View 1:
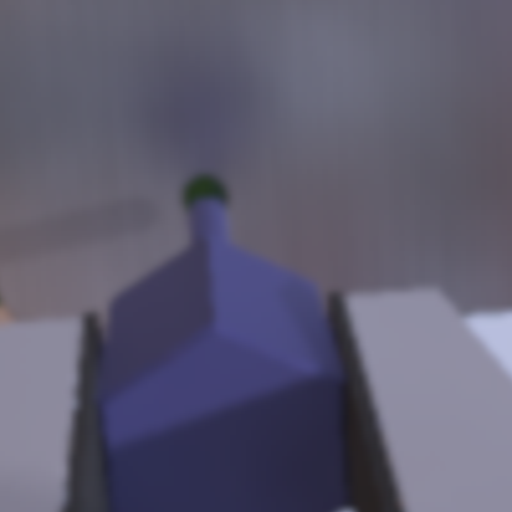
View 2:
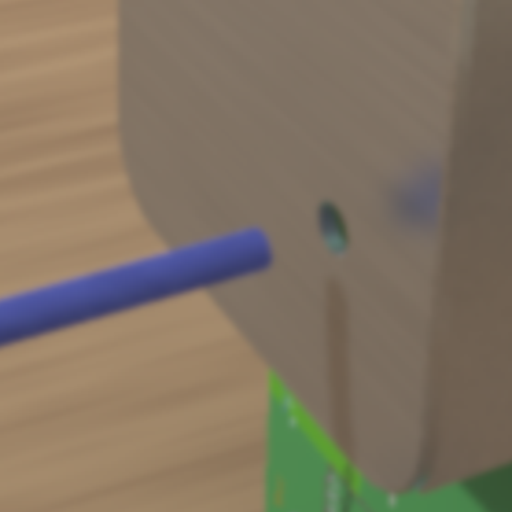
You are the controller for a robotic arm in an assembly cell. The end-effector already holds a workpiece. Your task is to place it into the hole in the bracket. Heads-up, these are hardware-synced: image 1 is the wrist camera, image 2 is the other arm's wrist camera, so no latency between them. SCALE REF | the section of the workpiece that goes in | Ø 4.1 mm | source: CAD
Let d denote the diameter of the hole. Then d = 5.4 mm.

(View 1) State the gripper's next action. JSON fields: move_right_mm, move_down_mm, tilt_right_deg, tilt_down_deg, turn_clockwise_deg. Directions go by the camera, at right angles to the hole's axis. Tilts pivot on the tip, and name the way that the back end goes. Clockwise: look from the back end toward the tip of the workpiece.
{"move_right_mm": 0.0, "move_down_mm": -0.1, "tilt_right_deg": 0, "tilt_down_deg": 0, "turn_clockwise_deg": 0}
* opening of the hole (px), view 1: (205, 198)
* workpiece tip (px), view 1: (207, 217)
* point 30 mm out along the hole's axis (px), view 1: (211, 277)
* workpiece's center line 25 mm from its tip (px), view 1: (212, 288)
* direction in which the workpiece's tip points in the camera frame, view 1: [-0.05, -0.32, 0.95]
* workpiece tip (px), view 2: (261, 248)
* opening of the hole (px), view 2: (332, 227)
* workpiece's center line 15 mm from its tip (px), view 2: (119, 289)
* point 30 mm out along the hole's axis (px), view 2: (50, 308)
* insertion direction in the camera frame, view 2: [0.91, -0.16, 0.39]
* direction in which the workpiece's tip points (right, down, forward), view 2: [0.91, -0.16, 0.39]
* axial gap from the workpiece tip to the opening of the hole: 8.1 mm
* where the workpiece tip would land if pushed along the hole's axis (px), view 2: (333, 227)
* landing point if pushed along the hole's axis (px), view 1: (205, 198)
